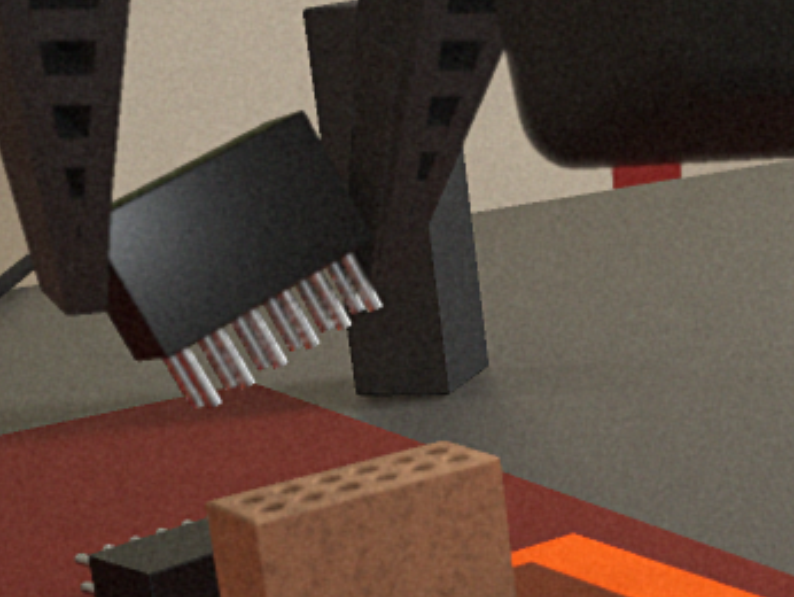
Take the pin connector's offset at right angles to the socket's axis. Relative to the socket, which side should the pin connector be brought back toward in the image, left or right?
Right
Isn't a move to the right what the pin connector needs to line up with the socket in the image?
Yes
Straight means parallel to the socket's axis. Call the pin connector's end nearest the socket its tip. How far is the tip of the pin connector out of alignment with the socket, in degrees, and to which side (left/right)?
21 degrees, right
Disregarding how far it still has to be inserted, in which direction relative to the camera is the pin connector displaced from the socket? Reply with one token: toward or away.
away
